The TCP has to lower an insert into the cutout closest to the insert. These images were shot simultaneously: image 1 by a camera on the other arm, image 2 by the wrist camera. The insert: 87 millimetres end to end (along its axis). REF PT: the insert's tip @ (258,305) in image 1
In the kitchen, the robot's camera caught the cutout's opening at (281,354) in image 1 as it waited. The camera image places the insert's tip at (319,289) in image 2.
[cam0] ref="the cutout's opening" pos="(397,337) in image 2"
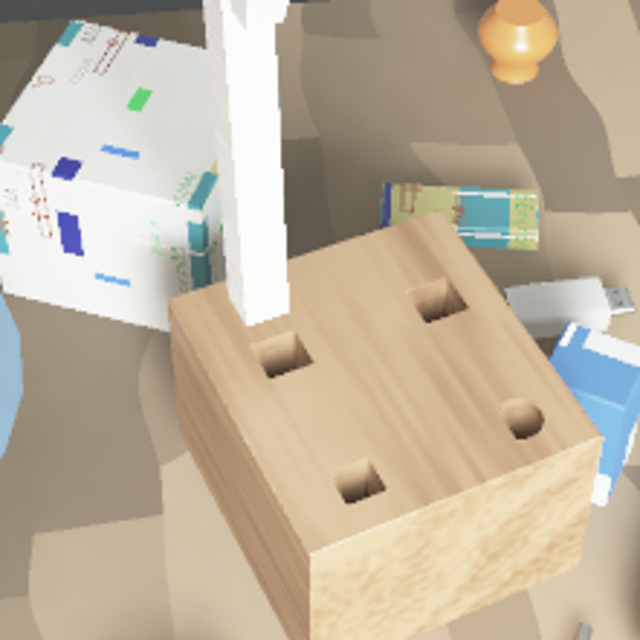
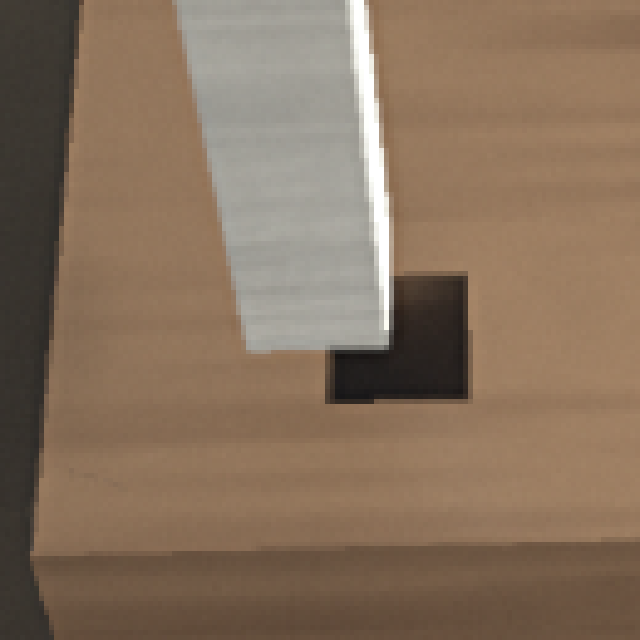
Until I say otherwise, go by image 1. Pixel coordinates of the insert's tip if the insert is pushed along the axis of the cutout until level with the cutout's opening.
(260,342)

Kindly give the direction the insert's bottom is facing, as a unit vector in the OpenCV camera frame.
[-0.06, 0.69, 0.72]

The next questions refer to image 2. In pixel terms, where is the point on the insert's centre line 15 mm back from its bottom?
(299,159)

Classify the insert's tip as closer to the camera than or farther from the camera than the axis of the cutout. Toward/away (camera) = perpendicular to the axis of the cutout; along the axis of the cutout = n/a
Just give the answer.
closer

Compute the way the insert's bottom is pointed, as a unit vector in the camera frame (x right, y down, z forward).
[0.01, 0.62, 0.79]

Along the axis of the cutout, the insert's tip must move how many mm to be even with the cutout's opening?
11 mm

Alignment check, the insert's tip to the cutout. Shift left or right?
right

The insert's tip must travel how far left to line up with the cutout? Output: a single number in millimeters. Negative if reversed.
-5

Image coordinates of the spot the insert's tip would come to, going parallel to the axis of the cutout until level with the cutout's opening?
(326,372)

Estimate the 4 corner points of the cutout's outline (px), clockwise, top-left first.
(325,276), (467,273), (471,399), (323,403)

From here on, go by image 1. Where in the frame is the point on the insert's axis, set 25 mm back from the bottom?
(252,210)

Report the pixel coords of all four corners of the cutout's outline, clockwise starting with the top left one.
(249,345), (294,329), (314,363), (269,379)

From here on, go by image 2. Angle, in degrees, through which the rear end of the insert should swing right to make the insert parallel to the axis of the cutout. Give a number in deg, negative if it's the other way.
2

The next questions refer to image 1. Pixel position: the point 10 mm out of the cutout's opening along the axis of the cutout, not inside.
(280,320)

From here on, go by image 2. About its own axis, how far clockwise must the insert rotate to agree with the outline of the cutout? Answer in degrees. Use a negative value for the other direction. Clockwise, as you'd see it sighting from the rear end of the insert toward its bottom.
0

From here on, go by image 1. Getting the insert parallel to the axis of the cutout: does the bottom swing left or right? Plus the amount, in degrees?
1° left

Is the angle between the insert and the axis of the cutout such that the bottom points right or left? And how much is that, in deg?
1° right

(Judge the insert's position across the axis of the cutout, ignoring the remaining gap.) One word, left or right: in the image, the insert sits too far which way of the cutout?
left

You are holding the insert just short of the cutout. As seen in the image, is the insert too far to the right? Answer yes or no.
No
